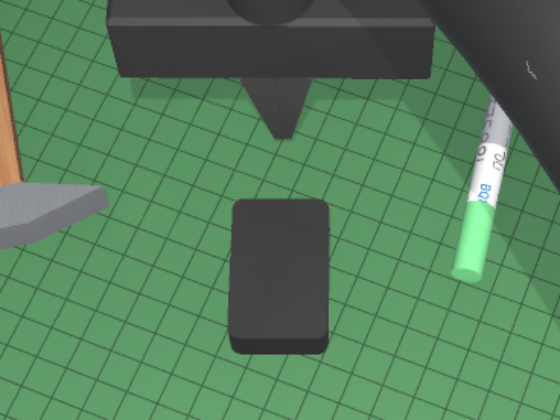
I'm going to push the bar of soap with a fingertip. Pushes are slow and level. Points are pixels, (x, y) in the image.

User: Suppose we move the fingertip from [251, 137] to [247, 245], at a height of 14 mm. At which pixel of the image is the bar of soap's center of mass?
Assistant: [280, 275]

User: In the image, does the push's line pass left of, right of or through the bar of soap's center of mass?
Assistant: Left of it

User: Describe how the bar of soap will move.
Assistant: It slides, and turns counterclockwise by about 10° (seen from above).
